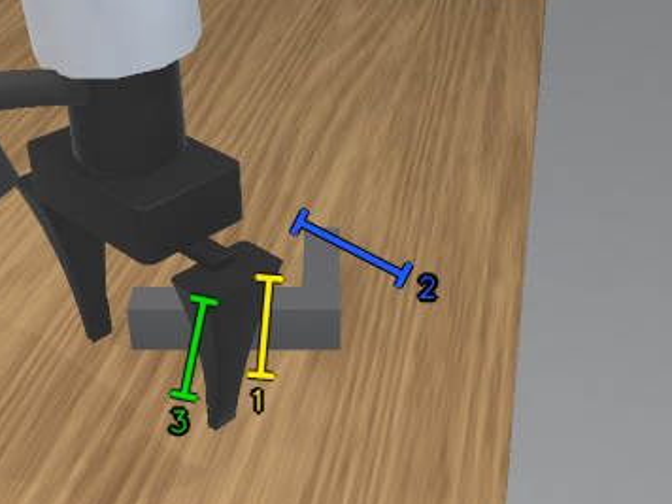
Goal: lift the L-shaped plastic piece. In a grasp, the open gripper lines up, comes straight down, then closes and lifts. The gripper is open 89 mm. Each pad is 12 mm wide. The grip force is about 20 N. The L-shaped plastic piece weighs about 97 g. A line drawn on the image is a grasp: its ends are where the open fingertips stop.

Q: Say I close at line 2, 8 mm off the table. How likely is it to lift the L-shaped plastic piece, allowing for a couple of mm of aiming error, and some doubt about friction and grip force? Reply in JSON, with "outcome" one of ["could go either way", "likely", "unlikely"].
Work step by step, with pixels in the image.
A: Open fingertips: (299, 221) and (403, 275)
Way in: clear.
Between the pads: nothing. They close 3 mm to the side of it.
Answer: {"outcome": "unlikely"}
